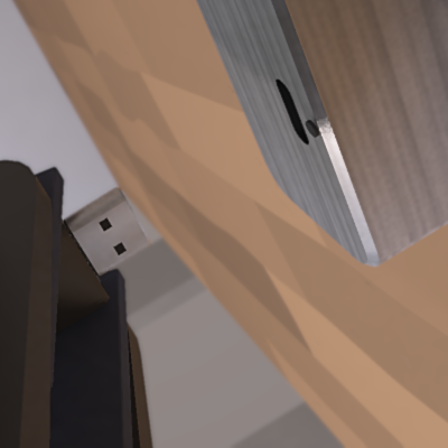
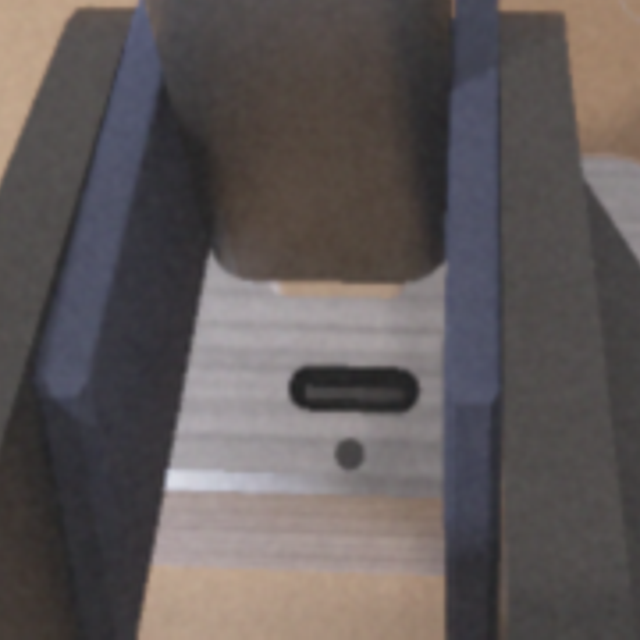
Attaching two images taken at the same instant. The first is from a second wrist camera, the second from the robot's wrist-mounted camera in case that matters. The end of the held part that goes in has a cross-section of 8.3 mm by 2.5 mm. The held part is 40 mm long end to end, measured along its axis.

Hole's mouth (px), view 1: [292, 112]
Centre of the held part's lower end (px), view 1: [135, 214]
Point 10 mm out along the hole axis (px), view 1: [215, 157]
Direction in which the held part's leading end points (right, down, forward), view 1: [0.85, -0.52, 0.04]
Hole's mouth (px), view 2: [353, 389]
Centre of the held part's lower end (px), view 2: [340, 278]
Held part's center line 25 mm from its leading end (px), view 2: [308, 49]
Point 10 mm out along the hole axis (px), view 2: [348, 329]
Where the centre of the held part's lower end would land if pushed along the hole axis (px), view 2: [352, 411]
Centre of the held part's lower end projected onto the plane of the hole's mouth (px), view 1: [299, 117]

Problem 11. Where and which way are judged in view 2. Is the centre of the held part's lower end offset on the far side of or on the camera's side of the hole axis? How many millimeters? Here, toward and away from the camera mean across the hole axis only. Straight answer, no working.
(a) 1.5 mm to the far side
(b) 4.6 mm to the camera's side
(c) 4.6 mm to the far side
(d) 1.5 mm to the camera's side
d

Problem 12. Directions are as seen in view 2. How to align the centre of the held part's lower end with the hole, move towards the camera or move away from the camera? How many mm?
Away, 1.5 mm

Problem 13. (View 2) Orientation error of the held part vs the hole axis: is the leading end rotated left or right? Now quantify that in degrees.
Right, 1°

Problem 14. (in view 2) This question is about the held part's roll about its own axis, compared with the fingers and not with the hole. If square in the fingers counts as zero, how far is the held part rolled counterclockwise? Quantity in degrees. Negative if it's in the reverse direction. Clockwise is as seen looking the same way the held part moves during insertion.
0
